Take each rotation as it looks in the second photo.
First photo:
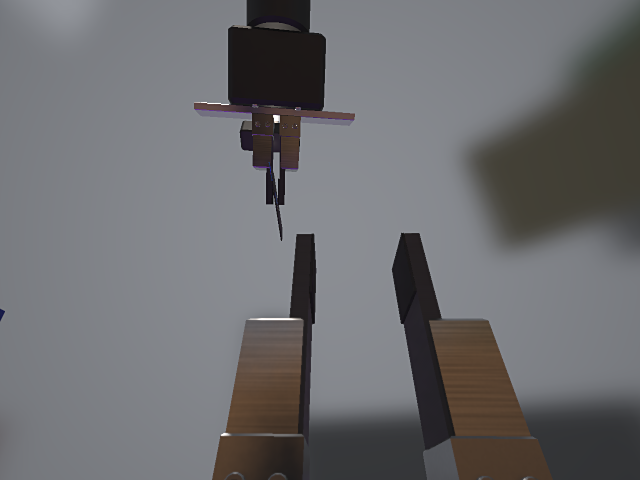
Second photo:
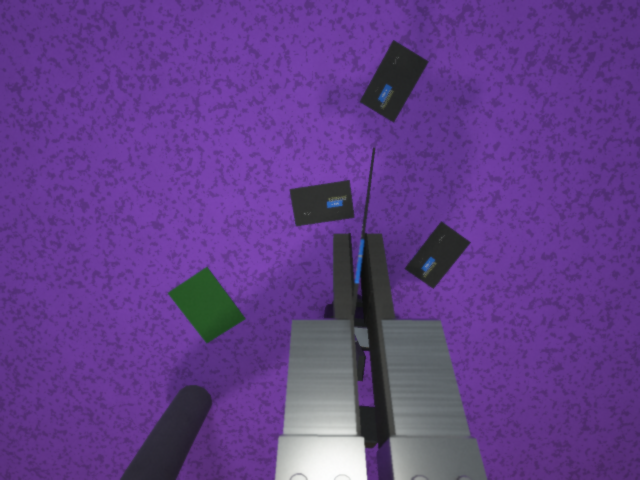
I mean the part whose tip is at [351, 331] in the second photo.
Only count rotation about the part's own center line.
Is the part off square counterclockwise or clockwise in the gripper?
clockwise

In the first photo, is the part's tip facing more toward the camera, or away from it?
toward
